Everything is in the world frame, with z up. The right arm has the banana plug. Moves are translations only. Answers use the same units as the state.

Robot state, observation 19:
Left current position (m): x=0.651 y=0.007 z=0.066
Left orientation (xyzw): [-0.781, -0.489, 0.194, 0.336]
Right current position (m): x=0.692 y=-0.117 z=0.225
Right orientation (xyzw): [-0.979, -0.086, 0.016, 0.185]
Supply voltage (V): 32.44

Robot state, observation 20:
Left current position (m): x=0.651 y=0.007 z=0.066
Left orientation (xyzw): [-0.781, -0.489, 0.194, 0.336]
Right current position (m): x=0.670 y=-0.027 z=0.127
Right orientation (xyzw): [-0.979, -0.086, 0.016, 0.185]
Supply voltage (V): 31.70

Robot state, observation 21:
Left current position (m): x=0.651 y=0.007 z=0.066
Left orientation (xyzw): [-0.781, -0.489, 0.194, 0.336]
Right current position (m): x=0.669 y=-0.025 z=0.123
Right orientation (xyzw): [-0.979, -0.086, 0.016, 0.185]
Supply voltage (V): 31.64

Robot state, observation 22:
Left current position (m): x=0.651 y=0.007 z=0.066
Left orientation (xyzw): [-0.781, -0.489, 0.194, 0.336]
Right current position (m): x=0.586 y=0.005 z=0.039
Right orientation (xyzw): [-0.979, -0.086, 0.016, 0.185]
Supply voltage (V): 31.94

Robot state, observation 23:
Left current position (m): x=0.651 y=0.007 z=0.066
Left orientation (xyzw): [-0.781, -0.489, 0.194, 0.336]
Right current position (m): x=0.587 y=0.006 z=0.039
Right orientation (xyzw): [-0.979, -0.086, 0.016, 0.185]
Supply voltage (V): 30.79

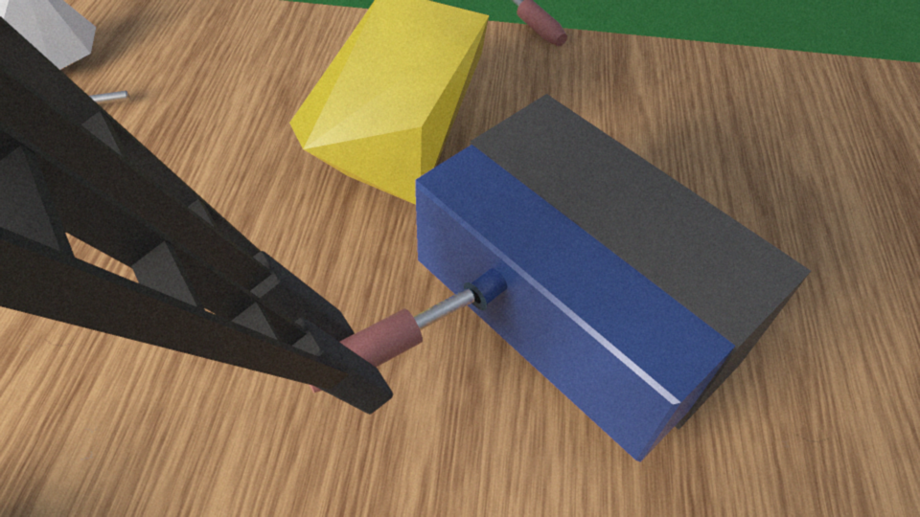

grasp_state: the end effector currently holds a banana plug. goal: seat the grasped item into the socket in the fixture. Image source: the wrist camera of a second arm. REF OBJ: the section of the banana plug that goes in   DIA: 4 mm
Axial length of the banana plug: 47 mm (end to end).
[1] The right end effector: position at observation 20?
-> x=0.670 y=-0.027 z=0.127
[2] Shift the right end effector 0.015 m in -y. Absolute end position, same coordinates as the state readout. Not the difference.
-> x=0.587 y=-0.009 z=0.039
